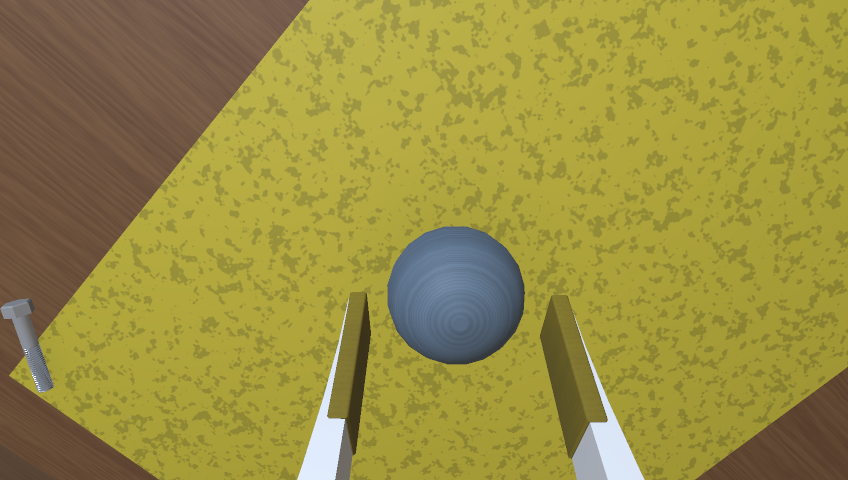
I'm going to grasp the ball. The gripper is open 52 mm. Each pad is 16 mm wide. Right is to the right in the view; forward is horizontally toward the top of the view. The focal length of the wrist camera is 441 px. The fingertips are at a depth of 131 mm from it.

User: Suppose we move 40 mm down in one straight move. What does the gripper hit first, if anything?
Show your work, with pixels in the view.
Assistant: Path of the gripper's tip: (457, 314) to (449, 270)
Height above the table: 62 mm to 22 mm
After 24 mm, a finger hits the ball at (523, 305).
Answer: The ball

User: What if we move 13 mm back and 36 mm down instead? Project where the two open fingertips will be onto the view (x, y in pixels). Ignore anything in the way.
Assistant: (382, 305) and (517, 307)

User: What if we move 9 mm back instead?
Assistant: (370, 341) and (543, 343)

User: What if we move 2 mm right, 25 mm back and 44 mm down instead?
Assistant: (390, 325) and (518, 327)

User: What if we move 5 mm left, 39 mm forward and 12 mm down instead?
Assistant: (354, 177) and (527, 180)
